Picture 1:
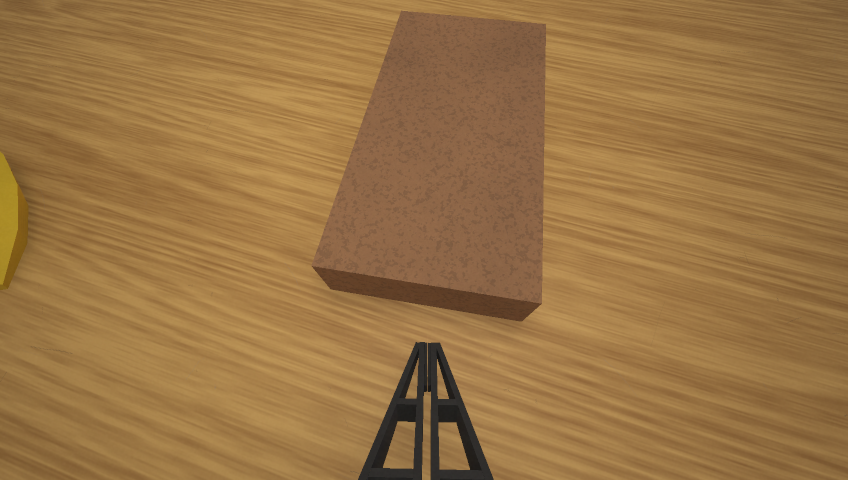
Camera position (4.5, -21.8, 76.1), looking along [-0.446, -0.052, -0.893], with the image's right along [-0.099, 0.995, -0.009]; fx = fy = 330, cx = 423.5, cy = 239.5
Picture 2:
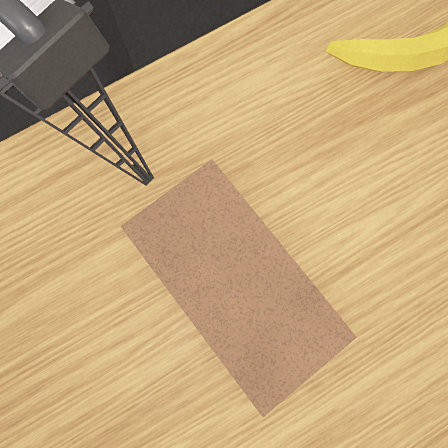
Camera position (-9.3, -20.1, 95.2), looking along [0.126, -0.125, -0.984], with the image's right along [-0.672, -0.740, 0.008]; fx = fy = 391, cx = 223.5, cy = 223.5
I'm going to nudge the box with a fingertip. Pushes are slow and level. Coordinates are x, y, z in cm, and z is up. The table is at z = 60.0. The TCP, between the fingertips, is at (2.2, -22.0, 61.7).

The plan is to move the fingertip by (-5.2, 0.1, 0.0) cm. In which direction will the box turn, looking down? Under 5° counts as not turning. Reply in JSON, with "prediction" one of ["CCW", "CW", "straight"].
{"prediction": "straight"}

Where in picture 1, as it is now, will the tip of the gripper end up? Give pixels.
(440, 236)
